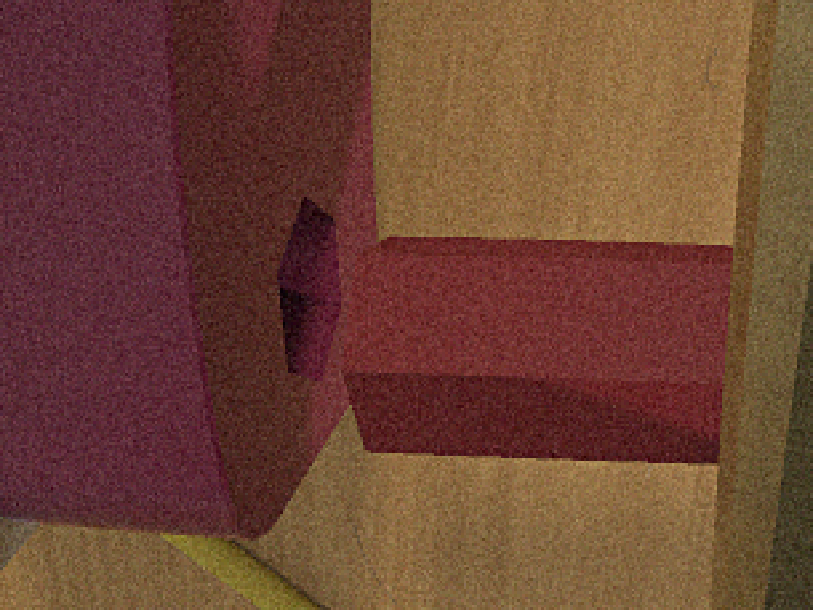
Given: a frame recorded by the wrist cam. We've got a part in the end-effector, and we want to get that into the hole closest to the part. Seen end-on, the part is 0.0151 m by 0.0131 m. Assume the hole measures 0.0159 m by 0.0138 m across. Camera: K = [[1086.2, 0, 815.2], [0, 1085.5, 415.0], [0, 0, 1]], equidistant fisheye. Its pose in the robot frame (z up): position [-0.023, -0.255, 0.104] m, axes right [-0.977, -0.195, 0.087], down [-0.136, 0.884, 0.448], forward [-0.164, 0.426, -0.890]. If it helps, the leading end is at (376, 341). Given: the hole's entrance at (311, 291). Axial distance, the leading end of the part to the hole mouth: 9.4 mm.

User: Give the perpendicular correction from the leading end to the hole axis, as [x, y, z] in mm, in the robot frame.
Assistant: [-0.1, 1.3, -12.8]

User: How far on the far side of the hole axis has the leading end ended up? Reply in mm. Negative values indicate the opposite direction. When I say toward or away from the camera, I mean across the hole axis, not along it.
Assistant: -12.3

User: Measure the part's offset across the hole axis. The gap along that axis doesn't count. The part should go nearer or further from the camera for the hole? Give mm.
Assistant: Further, 12.3 mm.

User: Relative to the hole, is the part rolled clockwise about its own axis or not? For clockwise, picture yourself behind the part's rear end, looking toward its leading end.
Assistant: no

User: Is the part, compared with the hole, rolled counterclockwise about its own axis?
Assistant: yes

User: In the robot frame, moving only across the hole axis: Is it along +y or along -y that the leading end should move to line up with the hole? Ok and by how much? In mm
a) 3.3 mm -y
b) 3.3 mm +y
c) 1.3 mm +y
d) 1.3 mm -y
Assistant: c

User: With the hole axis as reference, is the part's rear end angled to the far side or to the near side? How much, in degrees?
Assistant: 0°

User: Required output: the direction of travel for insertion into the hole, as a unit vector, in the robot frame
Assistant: [0.99, 0.11, 0.00]
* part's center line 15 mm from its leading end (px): (593, 347)
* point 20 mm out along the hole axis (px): (554, 296)
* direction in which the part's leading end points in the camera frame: [-0.99, -0.03, -0.11]
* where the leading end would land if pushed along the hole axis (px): (251, 338)
